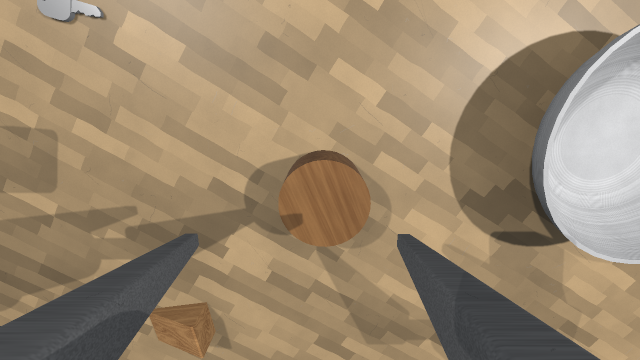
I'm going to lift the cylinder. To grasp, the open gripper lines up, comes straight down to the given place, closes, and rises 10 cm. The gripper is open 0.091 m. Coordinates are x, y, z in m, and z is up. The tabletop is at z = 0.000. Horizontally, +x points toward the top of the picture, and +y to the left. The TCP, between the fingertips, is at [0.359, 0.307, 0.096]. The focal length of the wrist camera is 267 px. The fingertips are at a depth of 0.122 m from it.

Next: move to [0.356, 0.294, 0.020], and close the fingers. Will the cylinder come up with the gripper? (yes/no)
yes
